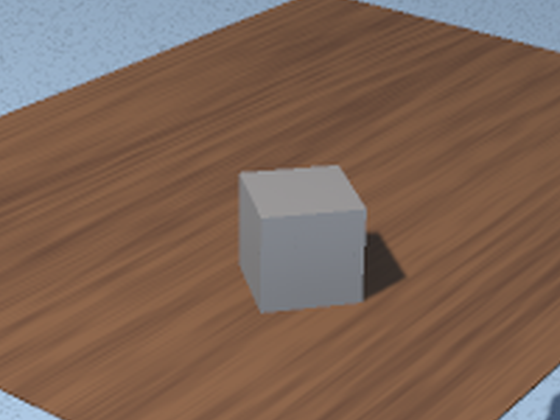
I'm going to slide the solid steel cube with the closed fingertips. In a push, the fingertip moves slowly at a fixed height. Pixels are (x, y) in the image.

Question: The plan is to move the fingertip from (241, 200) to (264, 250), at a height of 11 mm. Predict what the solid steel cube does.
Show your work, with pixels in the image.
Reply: In the image, it goes mostly down.
The center of mass is at (300, 237). Projected to the push's height, it's at (299, 249).
The push's line passes left of the center of mass.
Pushing down, left of the center of mass, turns it counterclockwise.
Answer: It slides, and turns counterclockwise by about 45° (seen from above).
